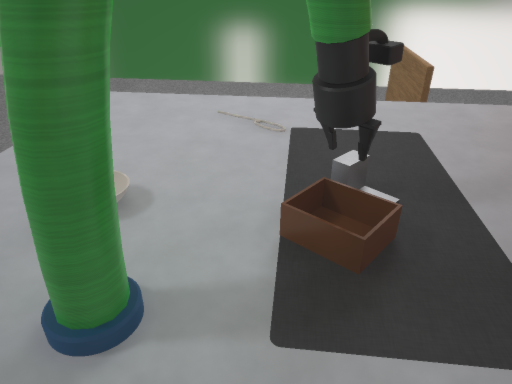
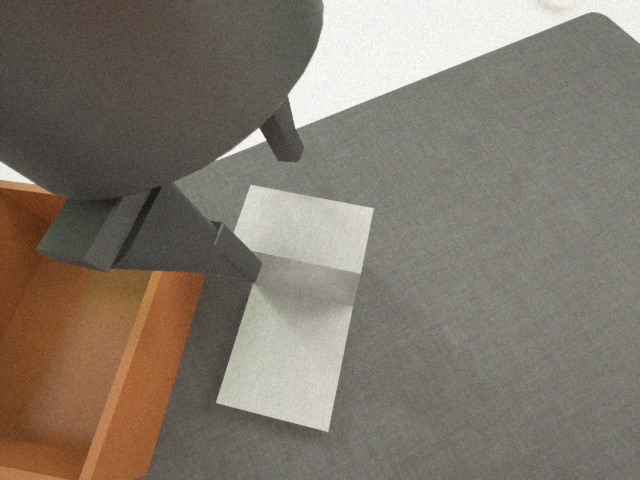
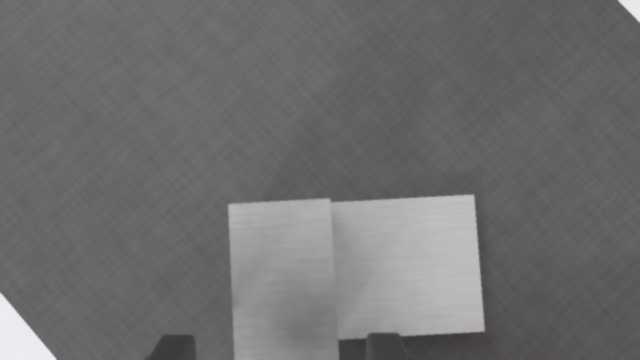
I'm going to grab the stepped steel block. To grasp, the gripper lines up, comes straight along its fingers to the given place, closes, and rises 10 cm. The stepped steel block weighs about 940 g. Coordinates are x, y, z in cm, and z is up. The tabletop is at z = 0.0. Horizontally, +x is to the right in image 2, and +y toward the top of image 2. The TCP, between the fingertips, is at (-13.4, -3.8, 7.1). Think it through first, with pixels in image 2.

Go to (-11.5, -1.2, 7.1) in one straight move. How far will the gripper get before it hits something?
Path of the gripper's tip: (270, 208) to (319, 152)
Height above the table: 7.1 cm to 7.1 cm
Nothing is in the way.
Answer: All the way
